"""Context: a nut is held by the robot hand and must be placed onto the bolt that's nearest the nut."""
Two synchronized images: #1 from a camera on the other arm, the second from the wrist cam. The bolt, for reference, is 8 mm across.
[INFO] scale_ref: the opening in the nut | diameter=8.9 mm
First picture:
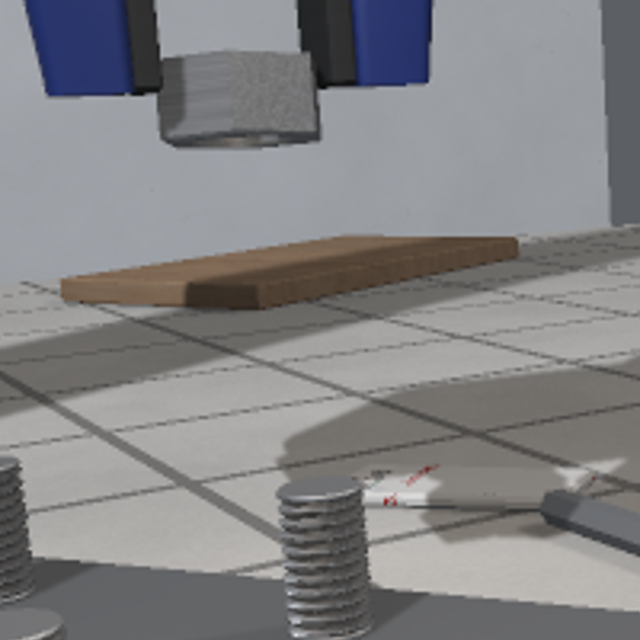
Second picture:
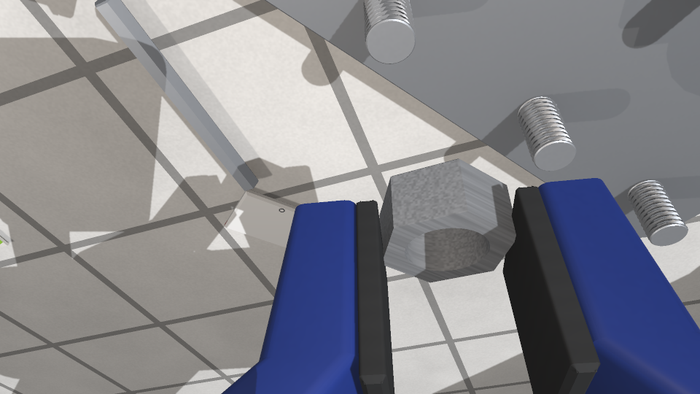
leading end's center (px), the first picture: (244, 141)
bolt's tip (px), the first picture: (319, 486)
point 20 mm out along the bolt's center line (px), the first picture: (301, 266)
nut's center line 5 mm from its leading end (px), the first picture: (239, 83)
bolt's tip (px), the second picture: (390, 43)
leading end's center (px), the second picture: (440, 198)
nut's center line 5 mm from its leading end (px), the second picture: (445, 236)
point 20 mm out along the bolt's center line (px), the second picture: (400, 126)
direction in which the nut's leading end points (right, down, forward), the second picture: [0.00, -0.80, 0.59]
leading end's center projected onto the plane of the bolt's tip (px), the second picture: (415, 51)
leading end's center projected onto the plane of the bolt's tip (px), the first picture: (275, 486)

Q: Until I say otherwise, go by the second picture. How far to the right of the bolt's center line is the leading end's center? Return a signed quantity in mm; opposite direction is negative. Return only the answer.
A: 3

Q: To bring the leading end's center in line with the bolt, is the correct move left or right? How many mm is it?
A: left, 3 mm

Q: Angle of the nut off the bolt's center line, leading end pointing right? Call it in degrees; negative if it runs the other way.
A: 1.5

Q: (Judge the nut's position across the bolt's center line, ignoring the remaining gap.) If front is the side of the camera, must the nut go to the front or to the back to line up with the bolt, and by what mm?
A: To the front, 2 mm.

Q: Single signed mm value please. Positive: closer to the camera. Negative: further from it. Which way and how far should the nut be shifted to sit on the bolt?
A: 2

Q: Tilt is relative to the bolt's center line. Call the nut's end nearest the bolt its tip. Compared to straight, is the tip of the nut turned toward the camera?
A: Yes

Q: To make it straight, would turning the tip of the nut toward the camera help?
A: No

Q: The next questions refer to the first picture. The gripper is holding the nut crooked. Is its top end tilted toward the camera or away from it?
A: away

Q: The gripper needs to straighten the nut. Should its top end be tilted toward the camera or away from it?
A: toward
